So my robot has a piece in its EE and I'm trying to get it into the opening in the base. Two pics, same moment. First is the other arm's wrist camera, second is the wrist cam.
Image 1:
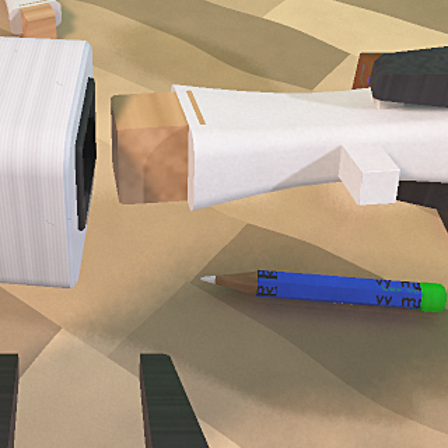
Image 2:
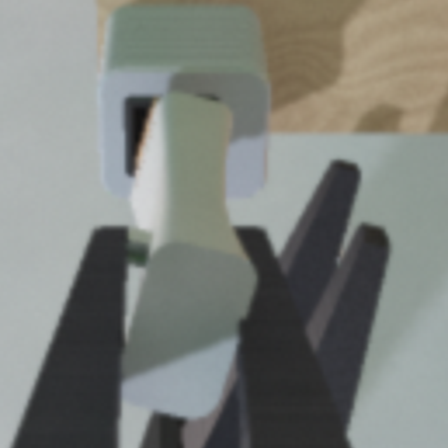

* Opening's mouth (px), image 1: (89, 154)
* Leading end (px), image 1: (114, 149)
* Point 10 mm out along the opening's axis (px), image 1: (144, 157)
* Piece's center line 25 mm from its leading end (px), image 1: (248, 140)
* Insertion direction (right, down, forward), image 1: [-0.99, -0.06, 0.12]
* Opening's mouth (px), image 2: (172, 139)
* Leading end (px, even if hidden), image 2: (180, 135)
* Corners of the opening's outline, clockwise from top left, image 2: (134, 108), (209, 108), (208, 170), (135, 170)
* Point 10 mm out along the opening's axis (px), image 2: (171, 166)
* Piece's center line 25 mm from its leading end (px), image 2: (182, 188)
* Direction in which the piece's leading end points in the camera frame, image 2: [0.00, -0.26, 0.97]
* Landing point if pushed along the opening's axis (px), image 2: (180, 124)
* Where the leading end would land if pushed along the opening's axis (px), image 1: (92, 147)

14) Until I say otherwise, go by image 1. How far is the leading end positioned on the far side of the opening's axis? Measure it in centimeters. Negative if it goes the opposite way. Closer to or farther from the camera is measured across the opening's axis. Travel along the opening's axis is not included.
0.42

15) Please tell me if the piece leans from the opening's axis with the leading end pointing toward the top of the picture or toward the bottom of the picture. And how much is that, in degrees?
7 deg down

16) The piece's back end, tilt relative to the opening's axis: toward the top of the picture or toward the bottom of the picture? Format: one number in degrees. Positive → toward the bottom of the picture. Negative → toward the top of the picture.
-7

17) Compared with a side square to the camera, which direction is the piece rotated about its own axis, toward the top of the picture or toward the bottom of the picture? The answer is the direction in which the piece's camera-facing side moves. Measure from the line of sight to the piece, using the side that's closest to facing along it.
Down

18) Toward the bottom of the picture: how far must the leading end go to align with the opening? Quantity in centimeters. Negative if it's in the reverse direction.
0.12

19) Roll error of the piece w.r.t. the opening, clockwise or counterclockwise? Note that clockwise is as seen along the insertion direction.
Clockwise

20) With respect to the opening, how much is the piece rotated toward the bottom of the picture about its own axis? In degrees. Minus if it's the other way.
-15

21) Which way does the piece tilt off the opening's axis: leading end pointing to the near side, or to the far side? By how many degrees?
8 deg to the near side

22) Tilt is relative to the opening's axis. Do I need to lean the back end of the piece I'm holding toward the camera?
Yes.

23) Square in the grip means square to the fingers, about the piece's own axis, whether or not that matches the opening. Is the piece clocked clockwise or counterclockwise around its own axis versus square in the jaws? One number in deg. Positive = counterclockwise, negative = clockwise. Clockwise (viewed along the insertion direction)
-15
